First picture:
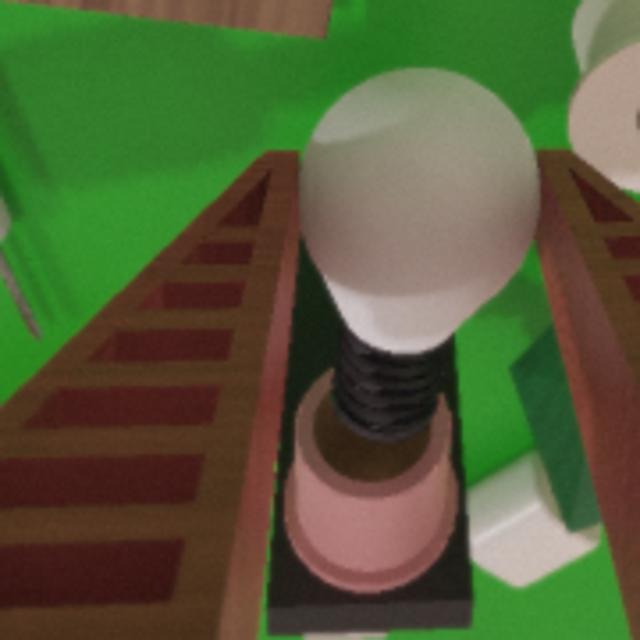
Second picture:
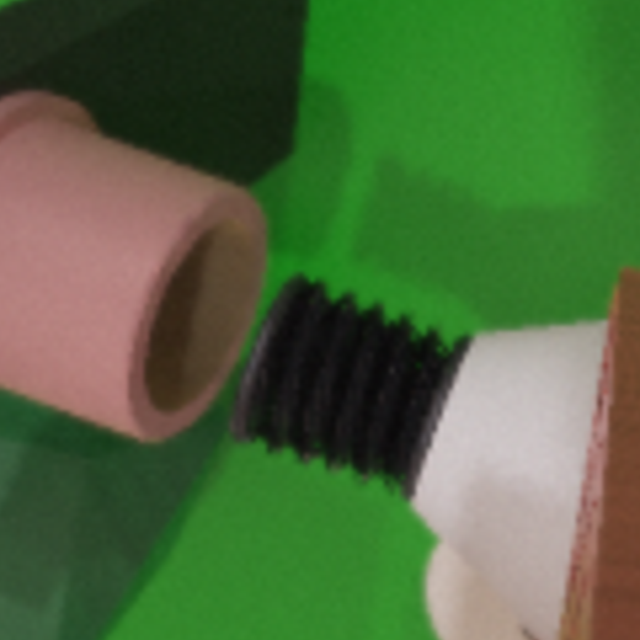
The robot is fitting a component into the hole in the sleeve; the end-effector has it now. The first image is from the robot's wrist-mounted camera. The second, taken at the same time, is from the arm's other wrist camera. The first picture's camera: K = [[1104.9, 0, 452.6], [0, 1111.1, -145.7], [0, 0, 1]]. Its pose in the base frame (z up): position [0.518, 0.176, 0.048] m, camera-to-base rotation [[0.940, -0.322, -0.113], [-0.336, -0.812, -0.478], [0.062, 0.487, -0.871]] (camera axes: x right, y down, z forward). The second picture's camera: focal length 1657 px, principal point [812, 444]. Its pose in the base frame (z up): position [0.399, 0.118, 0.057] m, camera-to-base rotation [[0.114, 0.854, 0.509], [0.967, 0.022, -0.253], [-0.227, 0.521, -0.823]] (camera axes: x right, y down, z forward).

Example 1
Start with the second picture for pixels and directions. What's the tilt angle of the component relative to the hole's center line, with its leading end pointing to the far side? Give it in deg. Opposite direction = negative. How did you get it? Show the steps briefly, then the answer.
If it were straight, the component would be seen about 70° from end-on
It's seen about 81° from end-on
Its tail end leans 81 - 70 = 11° to the far side, so its leading end points to the near side
Answer: -11
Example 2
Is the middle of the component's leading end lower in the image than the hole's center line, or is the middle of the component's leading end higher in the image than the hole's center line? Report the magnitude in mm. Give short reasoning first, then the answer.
Leading end at [264, 355], hole at [202, 316]
Gap along the axis ≈ 6.2 mm
Pushed straight in, it lands at [200, 331]
Its miss has a component of 14.1 px toward the bottom of the picture
Scale that way ≈ 11.14 px/mm
Offset = 14.1 / 11.14 = 1.3 mm
Answer: 1.3 mm lower
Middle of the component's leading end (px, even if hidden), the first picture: [384, 398]
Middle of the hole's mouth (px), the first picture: [373, 423]
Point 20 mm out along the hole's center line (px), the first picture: [375, 338]
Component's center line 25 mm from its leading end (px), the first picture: [406, 264]
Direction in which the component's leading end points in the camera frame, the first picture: [-0.15, 0.93, 0.32]
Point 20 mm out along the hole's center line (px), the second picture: [408, 394]
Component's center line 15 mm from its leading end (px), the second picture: [424, 413]
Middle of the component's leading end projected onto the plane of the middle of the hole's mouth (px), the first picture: [383, 423]
